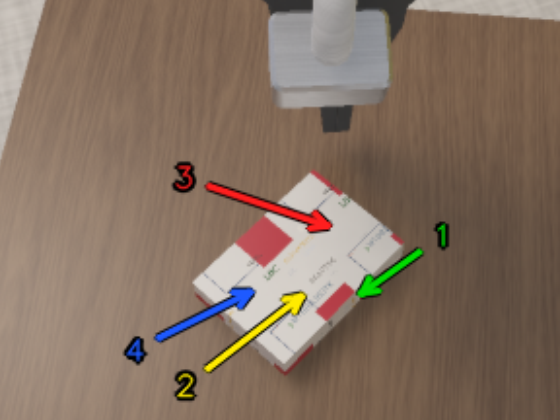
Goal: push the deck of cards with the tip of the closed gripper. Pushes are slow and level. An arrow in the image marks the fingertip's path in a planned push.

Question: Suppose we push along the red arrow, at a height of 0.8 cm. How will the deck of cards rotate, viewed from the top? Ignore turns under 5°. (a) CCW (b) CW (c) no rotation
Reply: b
